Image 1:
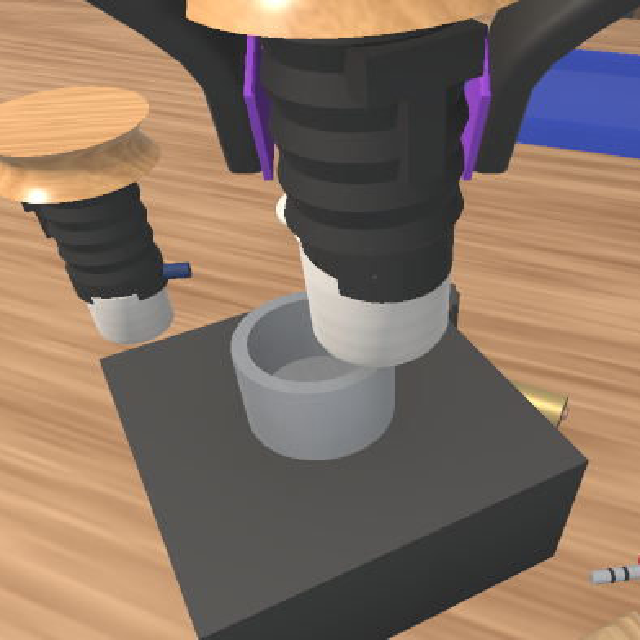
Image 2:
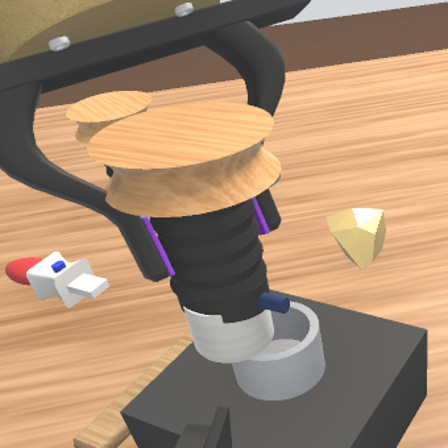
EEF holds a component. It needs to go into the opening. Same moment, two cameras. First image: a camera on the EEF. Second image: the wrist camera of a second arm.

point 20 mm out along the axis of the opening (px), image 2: [261, 283]
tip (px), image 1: [380, 323]
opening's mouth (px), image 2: [271, 329]
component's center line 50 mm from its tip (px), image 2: [201, 204]
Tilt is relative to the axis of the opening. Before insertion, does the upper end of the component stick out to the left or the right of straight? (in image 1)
left
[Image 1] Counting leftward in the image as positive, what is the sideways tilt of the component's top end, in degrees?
2.0°
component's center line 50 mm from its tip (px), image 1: [363, 45]
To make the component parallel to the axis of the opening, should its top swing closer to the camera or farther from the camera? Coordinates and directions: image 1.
farther
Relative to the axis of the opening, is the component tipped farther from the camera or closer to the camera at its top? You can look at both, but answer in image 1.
closer
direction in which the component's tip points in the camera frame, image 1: [0.06, 0.62, 0.78]
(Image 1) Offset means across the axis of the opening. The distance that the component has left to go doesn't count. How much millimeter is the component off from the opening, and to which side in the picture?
14 mm to the right
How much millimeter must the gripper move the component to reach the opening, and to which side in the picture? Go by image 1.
14 mm to the left
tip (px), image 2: [235, 338]
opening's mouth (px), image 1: [313, 337]
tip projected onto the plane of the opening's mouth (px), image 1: [380, 335]
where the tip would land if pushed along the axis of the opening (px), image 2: [237, 345]
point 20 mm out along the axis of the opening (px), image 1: [302, 251]
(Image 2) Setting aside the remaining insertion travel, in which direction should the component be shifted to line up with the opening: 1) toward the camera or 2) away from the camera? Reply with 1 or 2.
2
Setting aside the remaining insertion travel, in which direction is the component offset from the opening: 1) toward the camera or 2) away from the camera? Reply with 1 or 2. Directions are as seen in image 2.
1
